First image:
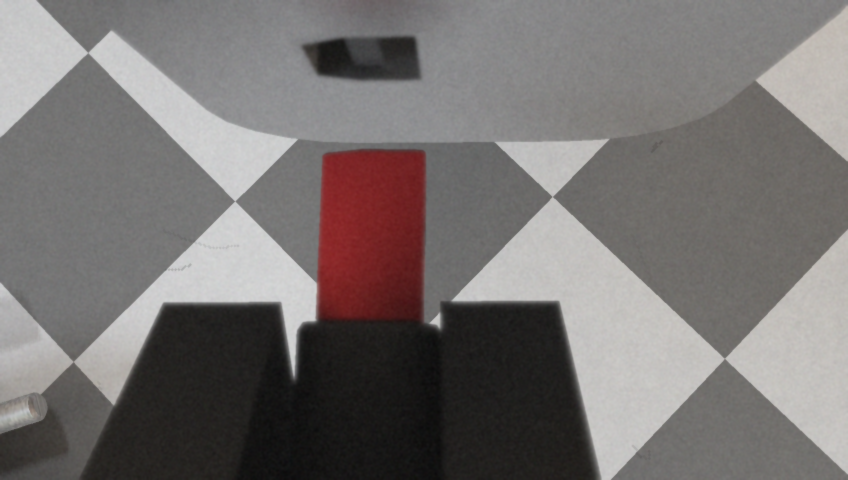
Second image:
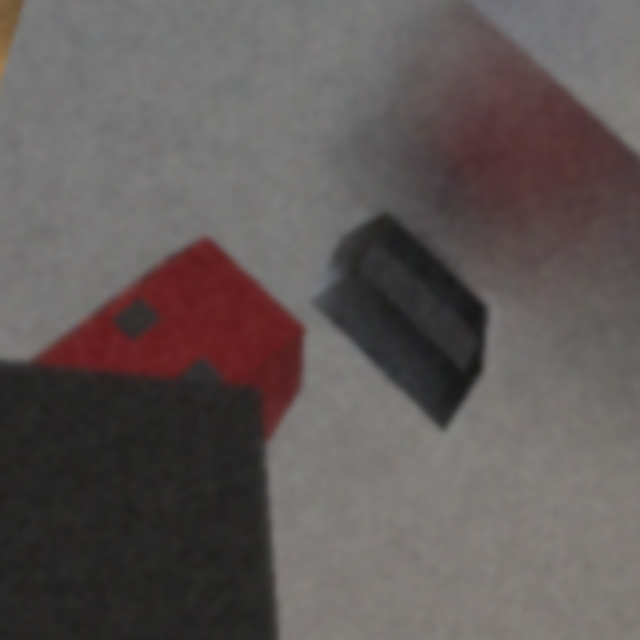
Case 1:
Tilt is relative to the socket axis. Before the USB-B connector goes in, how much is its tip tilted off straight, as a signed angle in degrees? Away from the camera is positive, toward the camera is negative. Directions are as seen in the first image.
+3.0°
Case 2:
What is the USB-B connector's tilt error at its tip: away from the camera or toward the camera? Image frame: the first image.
The tip is off by 3.0° away from the camera.
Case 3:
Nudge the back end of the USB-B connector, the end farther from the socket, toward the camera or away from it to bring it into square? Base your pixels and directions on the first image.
Away from it
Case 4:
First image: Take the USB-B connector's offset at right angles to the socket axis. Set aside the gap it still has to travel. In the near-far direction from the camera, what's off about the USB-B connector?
It's too far from the camera.
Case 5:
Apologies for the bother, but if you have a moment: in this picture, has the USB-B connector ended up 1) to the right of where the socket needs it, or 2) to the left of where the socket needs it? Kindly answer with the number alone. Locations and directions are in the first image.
1
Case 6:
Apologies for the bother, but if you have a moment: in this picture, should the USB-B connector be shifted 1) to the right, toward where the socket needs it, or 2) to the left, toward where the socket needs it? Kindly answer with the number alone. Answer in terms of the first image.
2
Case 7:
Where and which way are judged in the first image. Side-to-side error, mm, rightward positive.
1.1 mm
